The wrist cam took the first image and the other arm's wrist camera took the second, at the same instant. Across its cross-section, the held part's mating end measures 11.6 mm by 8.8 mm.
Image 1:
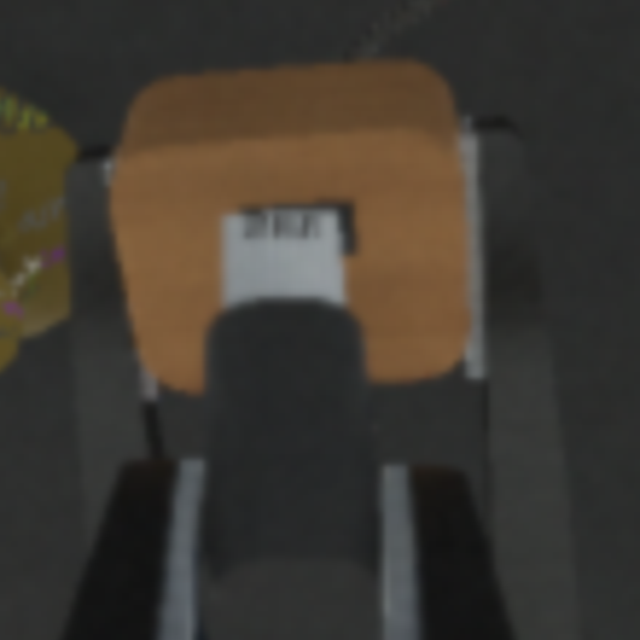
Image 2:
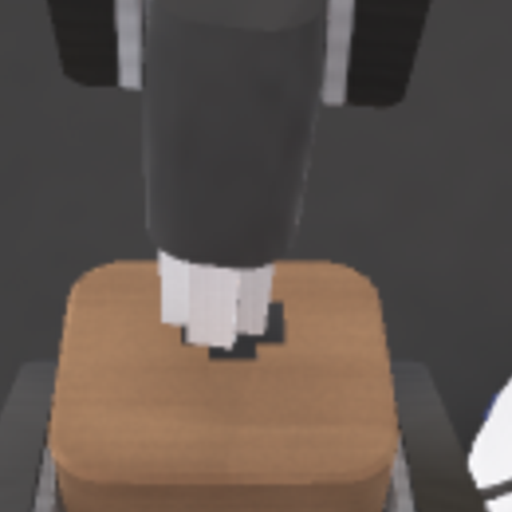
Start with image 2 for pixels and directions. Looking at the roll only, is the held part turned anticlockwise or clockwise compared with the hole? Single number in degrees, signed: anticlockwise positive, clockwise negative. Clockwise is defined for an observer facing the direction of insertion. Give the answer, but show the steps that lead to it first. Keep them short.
Across its leading end, its midline runs from [165, 299] to [266, 312]
Matched to the hole, that would run from [165, 304] to [266, 307]
So it's rolled about 7° clockwise
Answer: -7
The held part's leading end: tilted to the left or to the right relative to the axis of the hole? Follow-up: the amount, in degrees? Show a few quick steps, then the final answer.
Leading end at [215, 306]
30 mm back along its center line: [229, 115]
If it were straight, that would be at [214, 83]
The difference has a component of 15.2 px to the right
At about 10.95 px/mm, that's 15.2 / 10.95 = 1.4 mm
Its rear end leans asin(1.4 / 30) = 3° that way, so its leading end points to the left
Answer: 3 deg left
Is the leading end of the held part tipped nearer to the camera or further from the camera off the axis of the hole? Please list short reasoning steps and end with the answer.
If it were straight, the held part would be seen about 44° from end-on
It's seen about 35° from end-on
Its rear end leans 44 - 35 = 9° nearer to the camera, so its leading end points further from the camera
Answer: Further
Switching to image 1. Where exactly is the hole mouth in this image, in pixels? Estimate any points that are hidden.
[299, 231]
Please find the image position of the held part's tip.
[279, 236]
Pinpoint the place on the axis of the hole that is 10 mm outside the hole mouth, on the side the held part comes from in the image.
[297, 286]
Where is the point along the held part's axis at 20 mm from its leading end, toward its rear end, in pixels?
[286, 378]
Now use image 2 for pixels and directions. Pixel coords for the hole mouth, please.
[232, 322]
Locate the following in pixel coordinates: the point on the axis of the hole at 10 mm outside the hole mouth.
[233, 259]
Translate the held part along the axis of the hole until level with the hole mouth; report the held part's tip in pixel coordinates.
[216, 317]
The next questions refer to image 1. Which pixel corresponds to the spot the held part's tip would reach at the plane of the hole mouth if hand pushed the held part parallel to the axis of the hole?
[280, 226]
